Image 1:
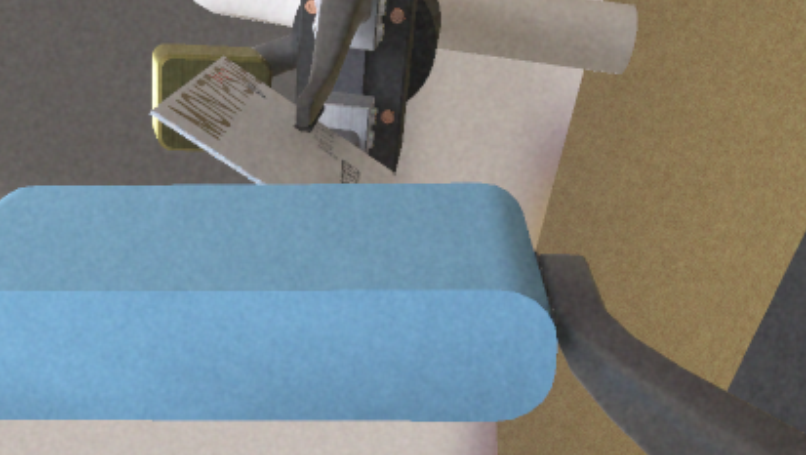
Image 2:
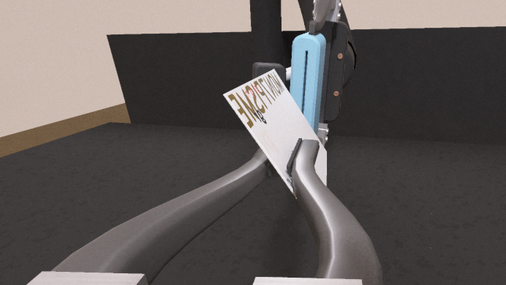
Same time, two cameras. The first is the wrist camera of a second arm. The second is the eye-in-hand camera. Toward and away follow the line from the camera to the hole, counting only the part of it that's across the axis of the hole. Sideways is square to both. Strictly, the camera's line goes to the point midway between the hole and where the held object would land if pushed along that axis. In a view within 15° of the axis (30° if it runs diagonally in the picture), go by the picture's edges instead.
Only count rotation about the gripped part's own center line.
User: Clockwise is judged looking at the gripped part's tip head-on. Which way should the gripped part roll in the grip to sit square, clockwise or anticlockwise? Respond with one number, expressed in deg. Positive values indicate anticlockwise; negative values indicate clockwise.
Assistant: 30
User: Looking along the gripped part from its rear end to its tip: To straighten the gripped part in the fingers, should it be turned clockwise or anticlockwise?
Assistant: Clockwise
